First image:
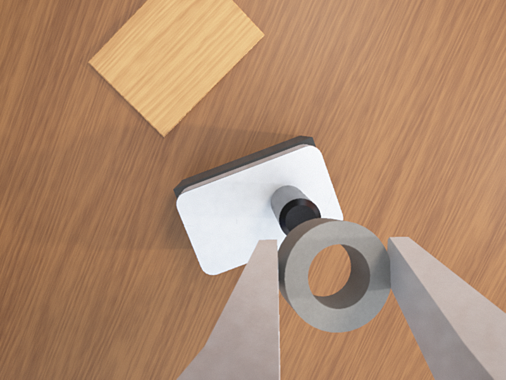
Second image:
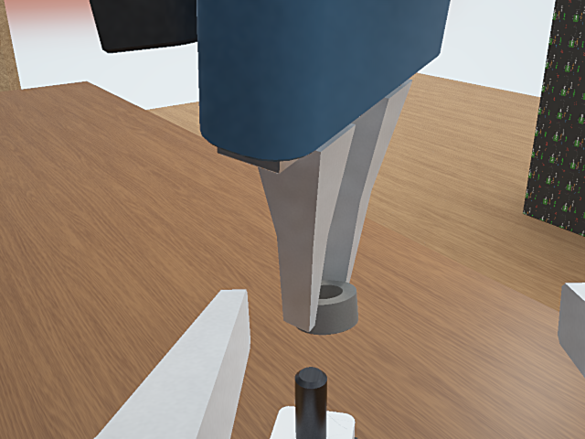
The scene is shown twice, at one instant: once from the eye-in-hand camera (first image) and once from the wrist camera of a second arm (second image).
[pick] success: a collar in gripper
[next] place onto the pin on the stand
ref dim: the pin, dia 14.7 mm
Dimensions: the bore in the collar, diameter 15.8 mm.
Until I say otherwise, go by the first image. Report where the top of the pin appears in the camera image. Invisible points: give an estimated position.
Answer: (301,220)
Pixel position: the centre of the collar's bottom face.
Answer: (323,267)
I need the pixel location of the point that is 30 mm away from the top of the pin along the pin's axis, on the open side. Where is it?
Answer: (318,243)
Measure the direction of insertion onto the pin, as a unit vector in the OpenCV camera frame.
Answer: [-0.04, -0.14, 0.99]
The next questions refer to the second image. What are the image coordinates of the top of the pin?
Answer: (310,374)
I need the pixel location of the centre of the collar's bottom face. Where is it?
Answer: (326,321)
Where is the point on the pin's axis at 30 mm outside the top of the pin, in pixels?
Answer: (310,317)
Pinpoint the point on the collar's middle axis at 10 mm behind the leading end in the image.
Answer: (324,299)
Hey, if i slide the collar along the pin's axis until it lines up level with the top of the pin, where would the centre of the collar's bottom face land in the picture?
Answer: (325,377)
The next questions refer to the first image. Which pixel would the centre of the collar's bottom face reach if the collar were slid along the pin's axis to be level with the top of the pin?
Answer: (305,239)
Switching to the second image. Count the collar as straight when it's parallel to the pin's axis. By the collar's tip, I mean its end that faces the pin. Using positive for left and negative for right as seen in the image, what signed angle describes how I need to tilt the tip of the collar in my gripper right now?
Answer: 5°
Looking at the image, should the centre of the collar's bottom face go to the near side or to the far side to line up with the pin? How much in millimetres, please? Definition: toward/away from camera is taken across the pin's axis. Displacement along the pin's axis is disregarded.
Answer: far side, 1.9 mm
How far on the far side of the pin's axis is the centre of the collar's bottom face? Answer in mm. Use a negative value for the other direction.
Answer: -1.9
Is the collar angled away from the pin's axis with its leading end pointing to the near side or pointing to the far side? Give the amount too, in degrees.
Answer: near side, 9°
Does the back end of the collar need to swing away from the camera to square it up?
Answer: No
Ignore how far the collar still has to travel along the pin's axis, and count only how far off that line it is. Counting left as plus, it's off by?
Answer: -6.7 mm
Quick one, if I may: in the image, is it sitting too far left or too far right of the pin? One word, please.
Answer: right
